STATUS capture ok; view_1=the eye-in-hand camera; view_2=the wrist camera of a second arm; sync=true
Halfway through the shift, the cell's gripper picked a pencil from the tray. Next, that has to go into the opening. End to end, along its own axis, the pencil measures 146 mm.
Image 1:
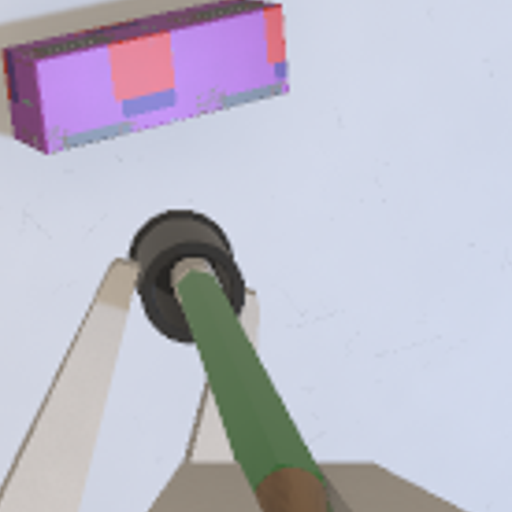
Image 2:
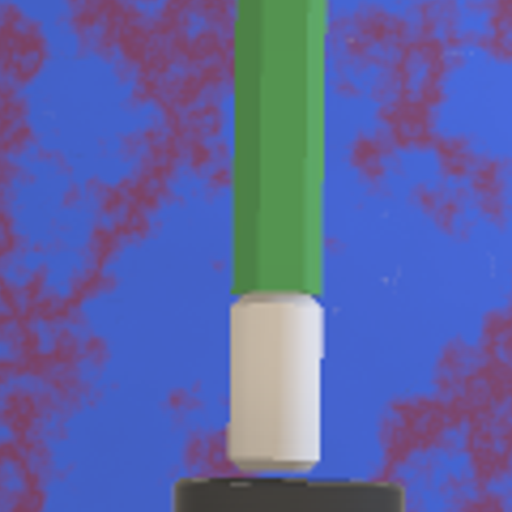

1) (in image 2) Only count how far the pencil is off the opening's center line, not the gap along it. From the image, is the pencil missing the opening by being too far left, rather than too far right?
Yes
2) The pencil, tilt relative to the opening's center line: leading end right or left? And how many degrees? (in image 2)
0°
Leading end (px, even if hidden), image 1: (192, 277)
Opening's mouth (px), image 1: (193, 293)
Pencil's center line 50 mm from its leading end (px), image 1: (215, 330)
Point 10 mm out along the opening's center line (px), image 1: (197, 302)
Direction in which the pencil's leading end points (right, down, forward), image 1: [0.00, -0.07, 1.00]
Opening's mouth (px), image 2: (288, 481)
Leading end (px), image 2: (273, 471)
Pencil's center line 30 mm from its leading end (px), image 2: (279, 110)
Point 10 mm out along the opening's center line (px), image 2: (290, 358)
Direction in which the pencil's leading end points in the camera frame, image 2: [-0.02, 1.00, -0.03]
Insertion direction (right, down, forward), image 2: [-0.02, 1.00, -0.03]
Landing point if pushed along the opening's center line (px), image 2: (273, 480)
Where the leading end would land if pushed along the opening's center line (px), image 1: (192, 276)
